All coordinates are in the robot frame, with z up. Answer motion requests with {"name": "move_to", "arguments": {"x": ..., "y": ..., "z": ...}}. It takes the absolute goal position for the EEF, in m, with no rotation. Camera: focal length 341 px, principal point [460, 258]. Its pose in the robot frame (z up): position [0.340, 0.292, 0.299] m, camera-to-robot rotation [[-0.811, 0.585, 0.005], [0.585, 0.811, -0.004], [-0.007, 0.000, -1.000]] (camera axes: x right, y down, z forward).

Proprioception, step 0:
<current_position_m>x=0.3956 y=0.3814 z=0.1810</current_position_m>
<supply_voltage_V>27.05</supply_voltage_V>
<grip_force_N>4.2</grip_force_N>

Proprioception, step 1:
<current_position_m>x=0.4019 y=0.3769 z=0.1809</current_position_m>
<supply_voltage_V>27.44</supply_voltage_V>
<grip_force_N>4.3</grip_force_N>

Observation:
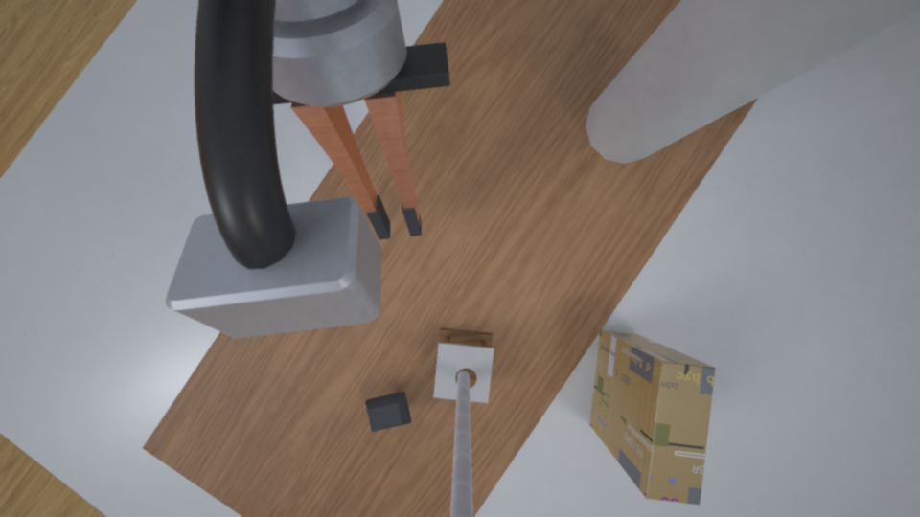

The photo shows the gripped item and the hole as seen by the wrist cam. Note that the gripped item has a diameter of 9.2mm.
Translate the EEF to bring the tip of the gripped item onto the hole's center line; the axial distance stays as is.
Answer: {"name": "move_to", "arguments": {"x": 0.4013, "y": 0.3797, "z": 0.1807}}

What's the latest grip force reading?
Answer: 4.3 N
